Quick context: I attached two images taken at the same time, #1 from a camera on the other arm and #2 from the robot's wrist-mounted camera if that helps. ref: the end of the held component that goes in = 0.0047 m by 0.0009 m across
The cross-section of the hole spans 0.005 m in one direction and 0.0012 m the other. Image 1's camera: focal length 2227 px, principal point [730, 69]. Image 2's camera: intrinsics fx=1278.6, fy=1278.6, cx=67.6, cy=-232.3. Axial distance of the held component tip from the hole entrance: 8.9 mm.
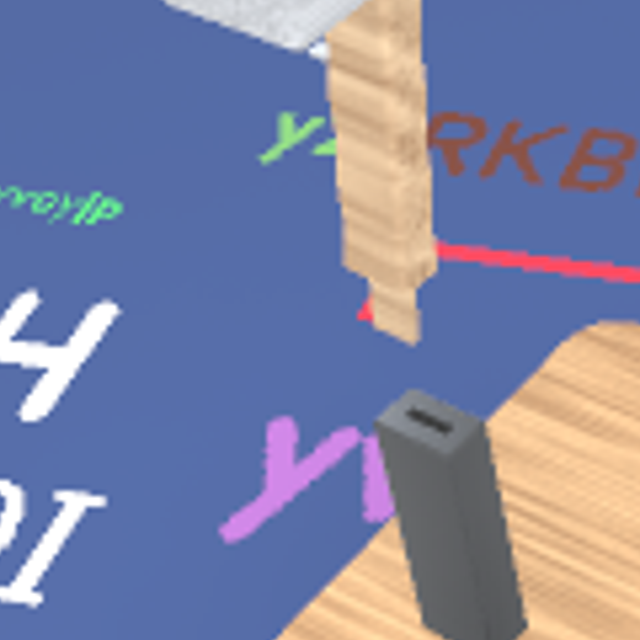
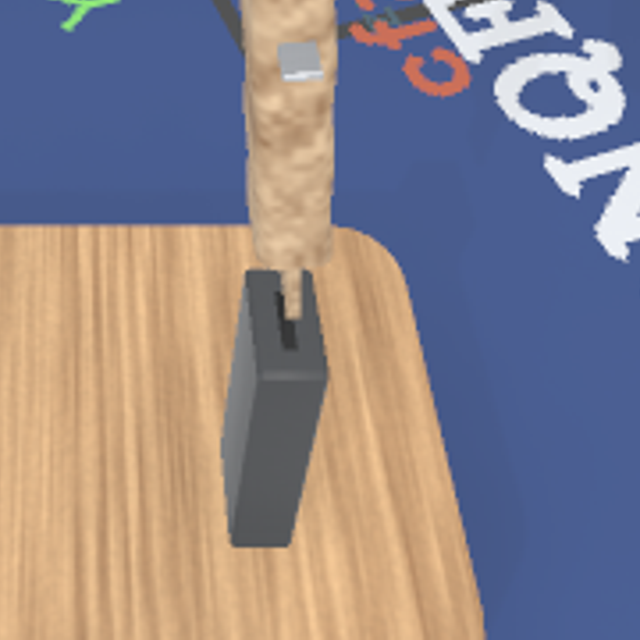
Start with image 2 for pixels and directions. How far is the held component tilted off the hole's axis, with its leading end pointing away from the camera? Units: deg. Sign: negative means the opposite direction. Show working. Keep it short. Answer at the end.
If it were straight, the held component would be seen about 33° from end-on
It's seen about 35° from end-on
Its top leans 35 - 33 = 2° further from the camera, so its leading end points nearer to the camera
=> -2
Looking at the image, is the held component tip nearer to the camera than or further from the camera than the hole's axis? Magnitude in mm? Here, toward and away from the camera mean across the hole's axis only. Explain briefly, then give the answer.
Image 2: leading end at [288, 290], hole at [286, 319]
Image 1: leading end at [396, 333], hole at [429, 420]
Let g be the gap along the axis, d the offset away from image 2's camera, and s the offset to the right in image 2
s ≈ -0.2 mm
In image 2 it looks 2.0 mm out along the axis: 0.52 g + 0.85 d = 2.0
In image 1 it looks 8.4 mm out along the axis: 0.72 g - 0.63 d - 0.29 s = 8.4
Solving: g = 8.9 mm, d = -3.1 mm
=> 3.1 mm nearer
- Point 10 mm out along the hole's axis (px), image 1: [411, 342]
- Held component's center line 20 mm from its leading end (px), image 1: [382, 156]
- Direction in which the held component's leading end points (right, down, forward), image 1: [-0.02, 0.83, 0.56]
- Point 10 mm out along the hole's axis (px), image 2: [299, 246]
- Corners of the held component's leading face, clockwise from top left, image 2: [278, 263], [290, 263], [299, 319], [287, 320]
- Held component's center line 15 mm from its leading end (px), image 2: [288, 154]
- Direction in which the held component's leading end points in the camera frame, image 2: [0.10, 0.84, 0.54]
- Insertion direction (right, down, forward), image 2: [0.00, 0.81, 0.59]
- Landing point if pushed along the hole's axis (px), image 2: [277, 355]
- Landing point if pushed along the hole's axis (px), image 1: [412, 402]
